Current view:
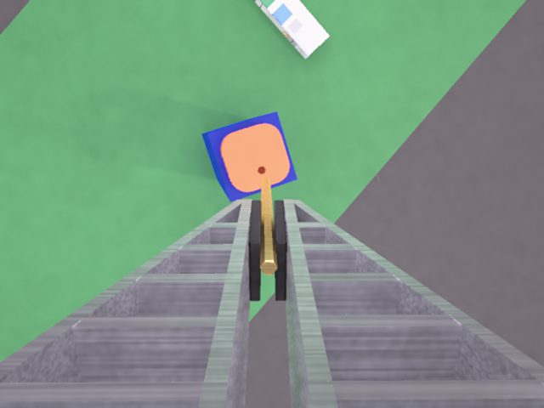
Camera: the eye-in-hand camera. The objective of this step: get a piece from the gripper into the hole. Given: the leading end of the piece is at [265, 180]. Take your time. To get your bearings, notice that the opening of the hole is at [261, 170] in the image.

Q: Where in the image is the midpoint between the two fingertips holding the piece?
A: [267, 225]
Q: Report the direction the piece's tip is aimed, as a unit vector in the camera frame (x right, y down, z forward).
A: [-0.02, -0.23, 0.97]
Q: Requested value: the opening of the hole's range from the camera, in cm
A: 18.0 cm
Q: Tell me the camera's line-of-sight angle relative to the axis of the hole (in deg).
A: 10.0
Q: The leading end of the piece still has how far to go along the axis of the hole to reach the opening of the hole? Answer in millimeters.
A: Unclear when looking along the axis: probably 2 to 21 mm. A side view would settle it.
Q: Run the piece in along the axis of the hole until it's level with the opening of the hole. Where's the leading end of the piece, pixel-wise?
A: [258, 176]
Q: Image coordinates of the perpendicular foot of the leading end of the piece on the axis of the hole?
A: [268, 173]
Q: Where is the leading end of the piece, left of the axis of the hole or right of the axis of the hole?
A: Left
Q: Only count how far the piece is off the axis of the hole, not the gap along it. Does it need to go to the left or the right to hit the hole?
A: right
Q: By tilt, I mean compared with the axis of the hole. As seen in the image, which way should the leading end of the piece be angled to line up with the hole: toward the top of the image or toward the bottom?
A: bottom
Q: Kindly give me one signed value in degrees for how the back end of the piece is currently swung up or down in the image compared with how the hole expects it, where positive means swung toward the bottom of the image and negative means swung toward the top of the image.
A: +4.8°
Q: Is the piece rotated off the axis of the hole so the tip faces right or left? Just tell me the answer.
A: Right
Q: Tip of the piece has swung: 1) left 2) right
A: 2
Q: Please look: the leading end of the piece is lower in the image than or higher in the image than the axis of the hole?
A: Lower
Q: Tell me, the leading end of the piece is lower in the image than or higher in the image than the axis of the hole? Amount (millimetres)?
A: 2.6 mm lower
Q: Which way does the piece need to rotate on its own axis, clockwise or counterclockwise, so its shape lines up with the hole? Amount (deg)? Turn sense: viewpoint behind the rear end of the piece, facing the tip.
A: Can't tell exactly from this view: somewhere between 5.0 degrees counterclockwise and 35.0 degrees counterclockwise. I'd look again from closer, or from another side.
